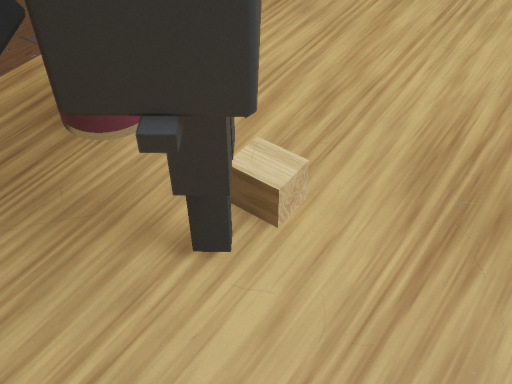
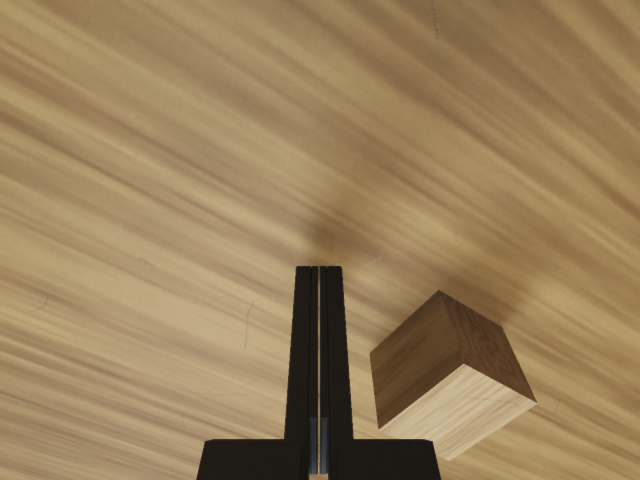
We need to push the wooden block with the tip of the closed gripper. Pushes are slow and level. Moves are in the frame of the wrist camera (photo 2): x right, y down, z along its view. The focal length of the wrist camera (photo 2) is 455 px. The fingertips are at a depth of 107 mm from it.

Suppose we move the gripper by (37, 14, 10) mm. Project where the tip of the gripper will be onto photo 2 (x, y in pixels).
(463, 343)

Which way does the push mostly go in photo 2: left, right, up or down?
right

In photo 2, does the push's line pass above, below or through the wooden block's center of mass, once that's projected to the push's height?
Above it

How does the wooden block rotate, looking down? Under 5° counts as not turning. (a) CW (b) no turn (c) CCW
a
